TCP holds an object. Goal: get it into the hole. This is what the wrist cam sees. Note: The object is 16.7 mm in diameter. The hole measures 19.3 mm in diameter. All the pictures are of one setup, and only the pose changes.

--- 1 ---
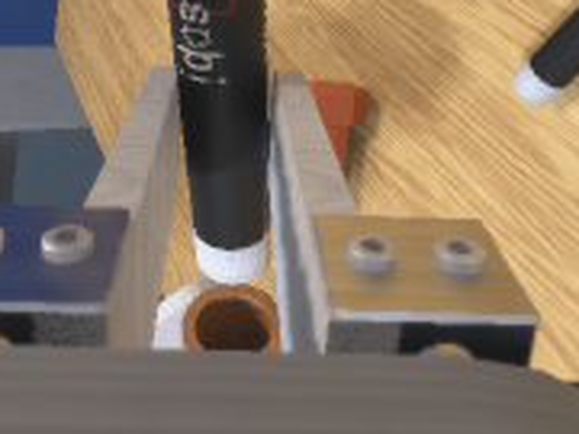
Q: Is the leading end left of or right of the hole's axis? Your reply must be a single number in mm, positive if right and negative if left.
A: 0
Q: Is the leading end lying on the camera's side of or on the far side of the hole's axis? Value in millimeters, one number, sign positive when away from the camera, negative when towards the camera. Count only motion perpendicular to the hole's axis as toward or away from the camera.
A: -3
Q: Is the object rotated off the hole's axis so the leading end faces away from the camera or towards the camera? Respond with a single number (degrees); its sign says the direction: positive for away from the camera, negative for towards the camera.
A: 0
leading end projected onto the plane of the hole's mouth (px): (234, 337)

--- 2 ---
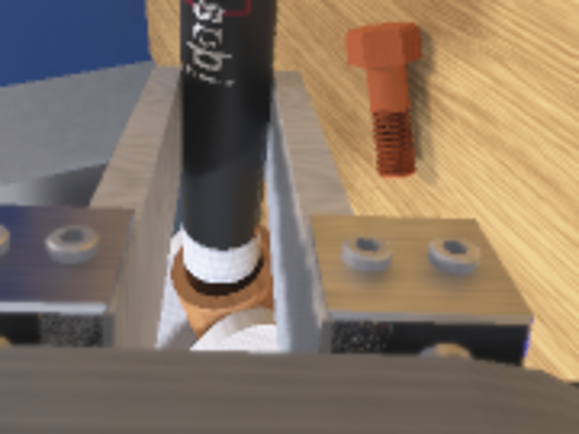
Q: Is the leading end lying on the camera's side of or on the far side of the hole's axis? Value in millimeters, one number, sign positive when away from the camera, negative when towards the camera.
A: -5
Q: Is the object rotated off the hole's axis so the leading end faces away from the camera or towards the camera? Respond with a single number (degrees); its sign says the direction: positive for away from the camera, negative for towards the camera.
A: 5
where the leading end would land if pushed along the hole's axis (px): (229, 278)

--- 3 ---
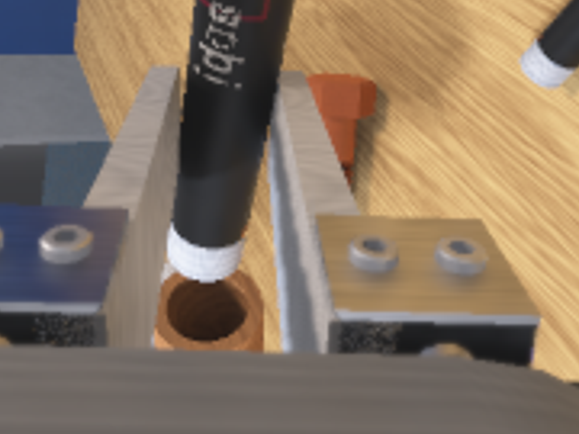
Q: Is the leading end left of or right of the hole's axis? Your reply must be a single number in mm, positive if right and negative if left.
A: 0
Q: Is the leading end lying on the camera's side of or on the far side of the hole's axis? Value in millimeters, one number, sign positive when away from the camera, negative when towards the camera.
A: 2
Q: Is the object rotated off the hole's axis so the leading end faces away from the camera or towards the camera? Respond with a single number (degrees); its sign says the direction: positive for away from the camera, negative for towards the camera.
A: 3
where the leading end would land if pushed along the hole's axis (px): (207, 300)

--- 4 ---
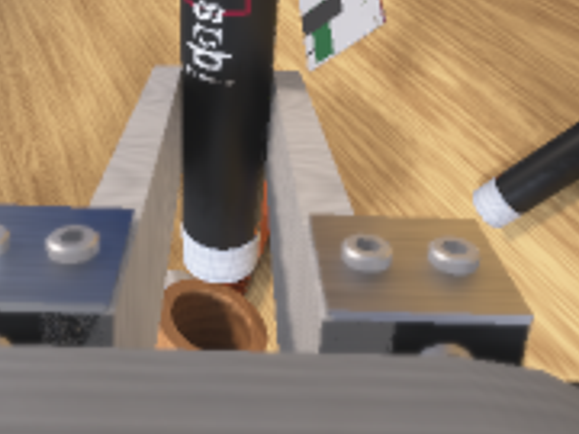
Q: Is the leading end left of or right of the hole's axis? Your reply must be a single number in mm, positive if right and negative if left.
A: -4
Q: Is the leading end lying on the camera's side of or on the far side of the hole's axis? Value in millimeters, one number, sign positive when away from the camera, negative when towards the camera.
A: 6
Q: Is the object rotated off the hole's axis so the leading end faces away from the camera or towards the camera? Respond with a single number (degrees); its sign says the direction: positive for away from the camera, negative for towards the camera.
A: 17
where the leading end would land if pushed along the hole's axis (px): (202, 296)

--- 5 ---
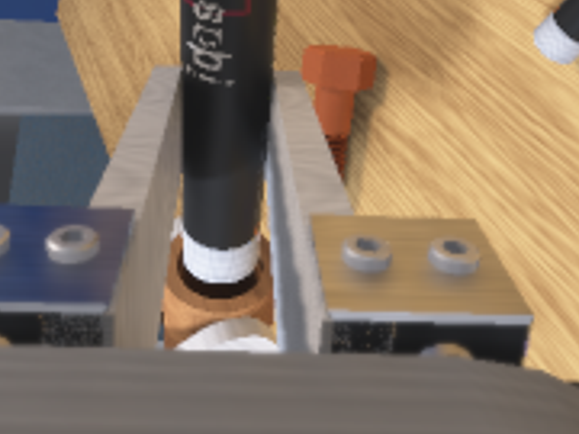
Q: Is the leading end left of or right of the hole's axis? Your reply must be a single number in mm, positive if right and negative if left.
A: 0
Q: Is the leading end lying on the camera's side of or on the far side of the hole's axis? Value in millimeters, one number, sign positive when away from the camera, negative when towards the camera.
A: 0
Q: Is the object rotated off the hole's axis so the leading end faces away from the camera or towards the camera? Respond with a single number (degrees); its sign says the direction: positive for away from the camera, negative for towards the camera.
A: 0
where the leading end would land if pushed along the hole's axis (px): (220, 263)

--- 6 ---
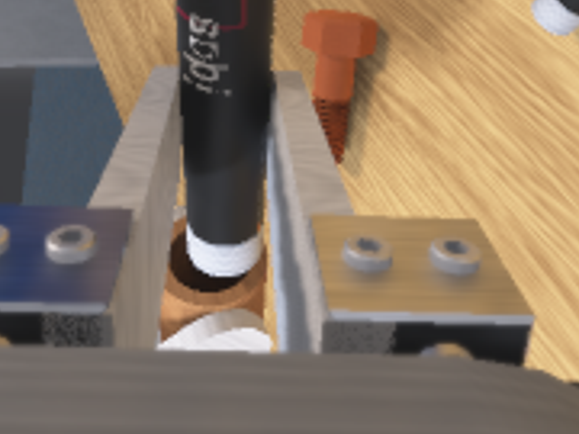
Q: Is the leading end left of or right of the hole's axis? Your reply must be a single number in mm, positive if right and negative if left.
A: 3
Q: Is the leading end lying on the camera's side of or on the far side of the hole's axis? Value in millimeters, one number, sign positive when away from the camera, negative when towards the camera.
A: 0
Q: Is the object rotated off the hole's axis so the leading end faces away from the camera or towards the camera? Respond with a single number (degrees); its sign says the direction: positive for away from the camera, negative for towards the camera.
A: 0
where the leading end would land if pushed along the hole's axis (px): (225, 256)

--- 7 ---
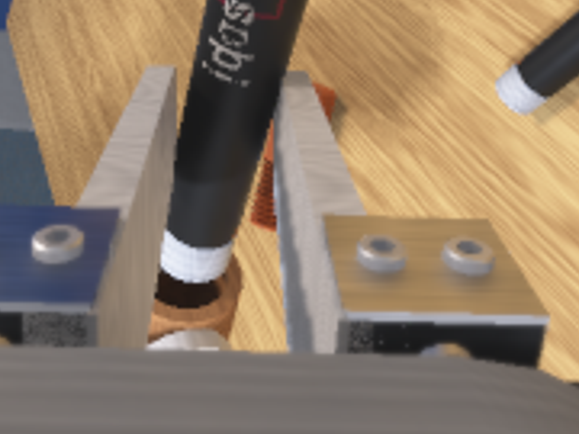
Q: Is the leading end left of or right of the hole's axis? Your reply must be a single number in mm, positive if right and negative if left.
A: 1
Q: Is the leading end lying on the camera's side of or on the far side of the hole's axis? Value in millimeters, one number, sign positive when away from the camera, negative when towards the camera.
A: 3
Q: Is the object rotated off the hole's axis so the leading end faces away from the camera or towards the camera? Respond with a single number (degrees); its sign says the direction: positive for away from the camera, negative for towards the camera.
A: 2
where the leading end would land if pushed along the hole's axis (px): (190, 264)

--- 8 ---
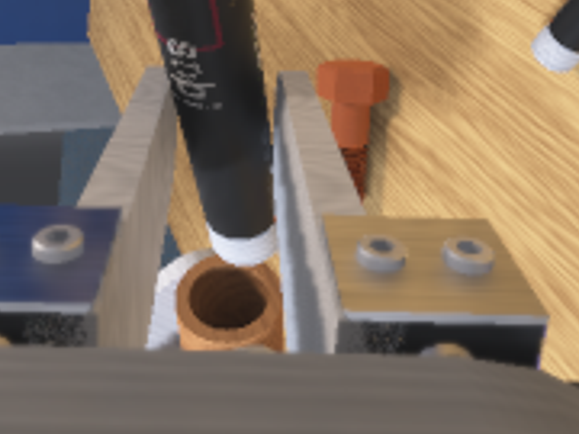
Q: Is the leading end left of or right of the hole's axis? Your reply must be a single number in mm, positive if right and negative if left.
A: 5
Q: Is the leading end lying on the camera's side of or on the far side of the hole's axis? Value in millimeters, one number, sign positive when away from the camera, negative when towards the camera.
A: 2
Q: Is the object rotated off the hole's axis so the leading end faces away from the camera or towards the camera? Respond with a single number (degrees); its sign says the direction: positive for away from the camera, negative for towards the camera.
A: 10
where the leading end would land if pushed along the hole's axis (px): (250, 285)
